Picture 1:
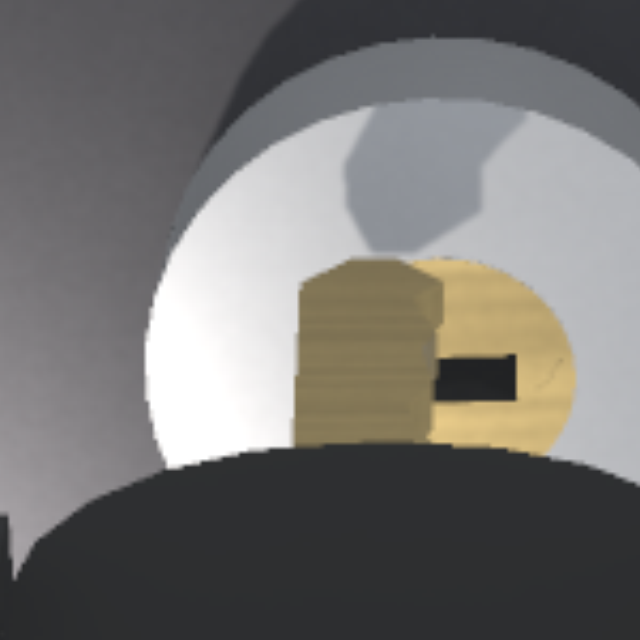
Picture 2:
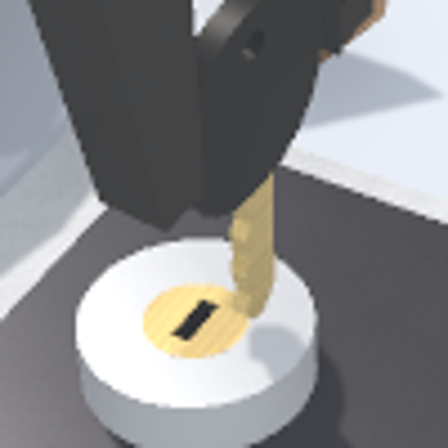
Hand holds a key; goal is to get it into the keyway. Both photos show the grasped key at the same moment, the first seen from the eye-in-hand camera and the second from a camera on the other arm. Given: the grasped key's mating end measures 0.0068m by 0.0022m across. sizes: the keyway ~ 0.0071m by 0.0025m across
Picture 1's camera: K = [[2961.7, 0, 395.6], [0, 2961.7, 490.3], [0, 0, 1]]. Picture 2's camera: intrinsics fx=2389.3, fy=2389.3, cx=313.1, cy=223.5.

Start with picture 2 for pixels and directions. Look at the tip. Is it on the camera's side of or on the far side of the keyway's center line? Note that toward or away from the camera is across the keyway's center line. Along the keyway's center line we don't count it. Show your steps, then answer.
Picture 2: tip at (252, 311), keyway at (195, 320)
Picture 1: tip at (374, 279), keyway at (442, 380)
Let g be the gap along the axis, d the offset away from picture 2's camera, and s the offset to the right in picture 2
s ≈ 6.9 mm
In picture 2 it looks 0.6 mm out along the axis: 0.72 g + 0.7 d - 0.01 s = 0.6
In picture 1 it looks -3.4 mm across the axis (right is positive): -0.77 d - 0.63 s = -3.4
Solving: g = 2.1 mm, d = -1.2 mm
Final answer: camera's side
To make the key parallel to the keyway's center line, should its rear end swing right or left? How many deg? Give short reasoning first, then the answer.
Tip at (252, 311)
30 mm back along its center line: (245, 128)
If it were straight, that would be at (241, 117)
The difference has a component of 2.8 px right
At about 9.03 px/mm, that's 2.8 / 9.03 = 0.3 mm
Its rear end leans asin(0.3 / 30) = 1° that way, so its tip points left
Final answer: left, 1°
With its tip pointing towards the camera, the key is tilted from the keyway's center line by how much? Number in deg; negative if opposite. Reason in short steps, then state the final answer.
If it were straight, the key would be seen about 46° from end-on
It's seen about 42° from end-on
Its rear end leans 46 - 42 = 4° towards the camera, so its tip points away from the camera
Final answer: -4
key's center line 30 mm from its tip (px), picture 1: (378, 574)
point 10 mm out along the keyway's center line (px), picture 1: (438, 477)
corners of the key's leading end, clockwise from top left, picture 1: (352, 258), (396, 257), (396, 301), (353, 301)
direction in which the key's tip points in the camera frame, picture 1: [-0.01, -0.43, 0.90]
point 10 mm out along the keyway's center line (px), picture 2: (190, 259)
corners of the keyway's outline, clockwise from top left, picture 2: (202, 299), (219, 305), (188, 342), (171, 335)
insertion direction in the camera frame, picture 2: [0.02, 0.74, 0.67]
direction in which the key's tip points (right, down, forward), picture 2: [0.01, 0.70, 0.72]
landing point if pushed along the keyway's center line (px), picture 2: (253, 323)
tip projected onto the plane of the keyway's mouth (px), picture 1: (376, 261)
